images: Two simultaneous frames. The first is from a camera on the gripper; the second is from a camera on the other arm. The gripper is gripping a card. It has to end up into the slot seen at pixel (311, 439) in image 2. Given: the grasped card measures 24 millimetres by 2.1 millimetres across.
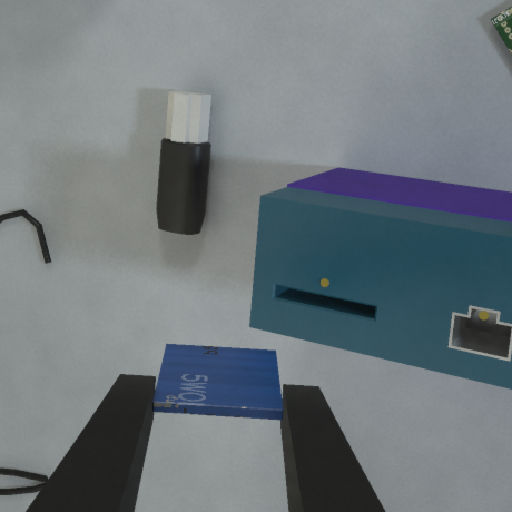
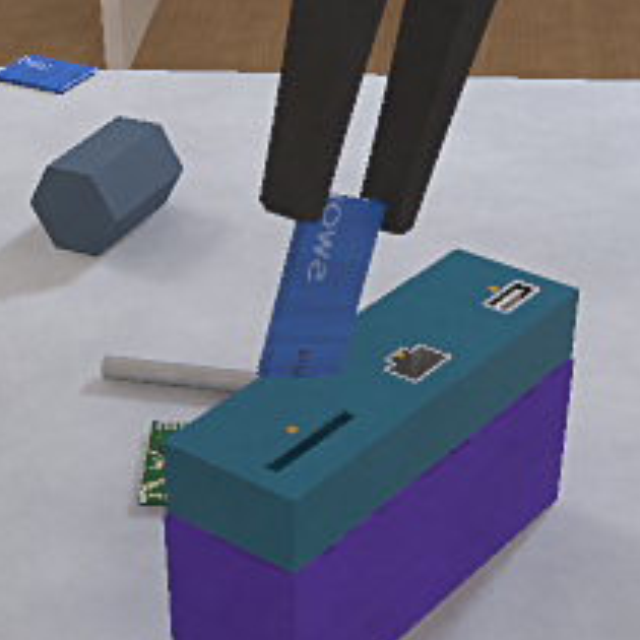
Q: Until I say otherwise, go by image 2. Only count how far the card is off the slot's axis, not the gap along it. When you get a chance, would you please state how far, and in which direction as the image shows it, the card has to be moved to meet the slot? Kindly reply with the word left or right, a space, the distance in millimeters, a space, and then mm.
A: right 2.2 mm
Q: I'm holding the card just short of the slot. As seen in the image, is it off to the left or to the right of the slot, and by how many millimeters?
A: To the left, 2.2 mm
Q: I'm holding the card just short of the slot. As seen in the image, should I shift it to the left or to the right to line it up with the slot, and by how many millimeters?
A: To the right, 2.2 mm
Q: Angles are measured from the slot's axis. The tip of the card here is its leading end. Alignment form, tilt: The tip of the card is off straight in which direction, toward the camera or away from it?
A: The tip is off straight by 21° toward the camera.
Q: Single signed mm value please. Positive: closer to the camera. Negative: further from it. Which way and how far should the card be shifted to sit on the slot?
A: -16.1
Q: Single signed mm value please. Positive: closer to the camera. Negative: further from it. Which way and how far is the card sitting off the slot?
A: 16.1
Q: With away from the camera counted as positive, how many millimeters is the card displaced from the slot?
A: -16.1 mm
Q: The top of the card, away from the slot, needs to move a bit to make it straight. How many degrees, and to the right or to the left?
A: 15° to the left
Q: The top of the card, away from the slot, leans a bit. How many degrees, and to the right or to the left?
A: 15° to the right
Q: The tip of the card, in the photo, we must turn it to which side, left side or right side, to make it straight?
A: right
